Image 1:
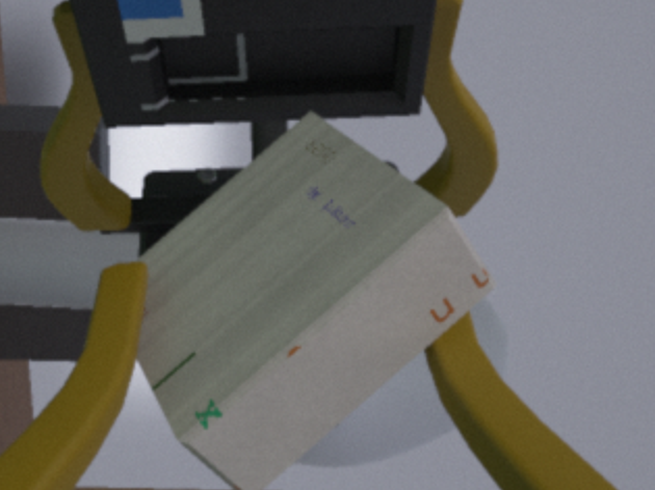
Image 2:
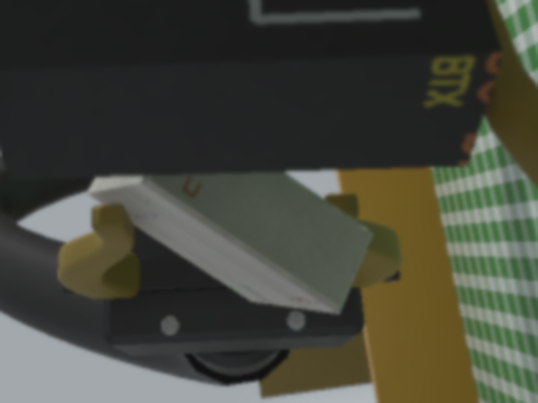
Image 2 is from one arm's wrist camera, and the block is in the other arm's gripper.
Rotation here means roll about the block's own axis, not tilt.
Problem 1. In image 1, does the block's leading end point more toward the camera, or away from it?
Away

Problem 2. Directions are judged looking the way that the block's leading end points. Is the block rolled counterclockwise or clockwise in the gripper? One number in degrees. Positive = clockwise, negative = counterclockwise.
-33.0
